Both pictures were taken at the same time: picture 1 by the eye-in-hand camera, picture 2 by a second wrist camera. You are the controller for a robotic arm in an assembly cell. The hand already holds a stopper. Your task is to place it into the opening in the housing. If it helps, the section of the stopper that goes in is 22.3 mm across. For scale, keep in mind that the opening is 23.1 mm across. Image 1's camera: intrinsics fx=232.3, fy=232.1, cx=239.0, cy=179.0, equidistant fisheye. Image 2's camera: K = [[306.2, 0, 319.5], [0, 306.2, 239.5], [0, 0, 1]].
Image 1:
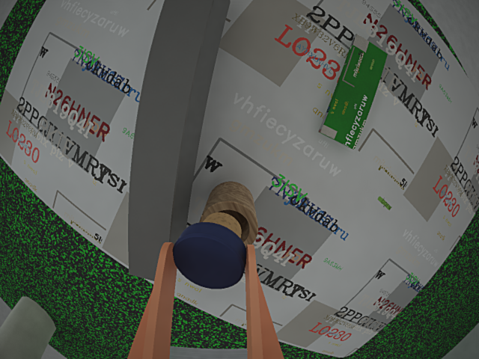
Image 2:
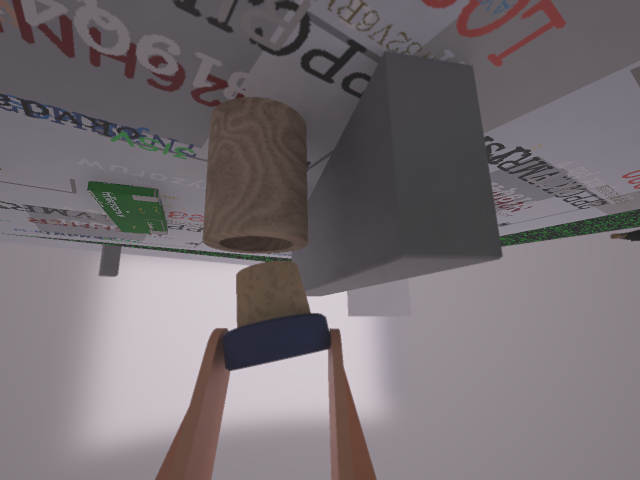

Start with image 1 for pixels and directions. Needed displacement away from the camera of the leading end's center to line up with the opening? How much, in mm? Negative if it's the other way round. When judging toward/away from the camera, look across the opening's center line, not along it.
3.7

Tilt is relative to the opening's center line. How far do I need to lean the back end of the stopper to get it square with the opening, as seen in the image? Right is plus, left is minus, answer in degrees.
9°

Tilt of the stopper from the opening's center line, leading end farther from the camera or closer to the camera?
closer

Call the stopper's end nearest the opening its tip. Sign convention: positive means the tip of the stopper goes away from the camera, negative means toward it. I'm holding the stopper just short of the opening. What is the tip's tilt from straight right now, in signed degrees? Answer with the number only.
-9
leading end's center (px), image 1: [222, 229]
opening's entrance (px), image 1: [228, 229]
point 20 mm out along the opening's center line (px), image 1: [226, 248]
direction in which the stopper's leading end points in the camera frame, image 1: [0.18, -0.37, 0.91]
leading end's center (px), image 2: [267, 271]
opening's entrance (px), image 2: [257, 244]
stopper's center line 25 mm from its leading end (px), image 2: [279, 351]
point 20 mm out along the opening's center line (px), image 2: [255, 309]
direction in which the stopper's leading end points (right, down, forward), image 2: [-0.20, -0.92, 0.34]
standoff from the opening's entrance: 8.0 mm
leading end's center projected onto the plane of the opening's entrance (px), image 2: [267, 247]
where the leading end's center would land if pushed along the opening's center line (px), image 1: [223, 222]
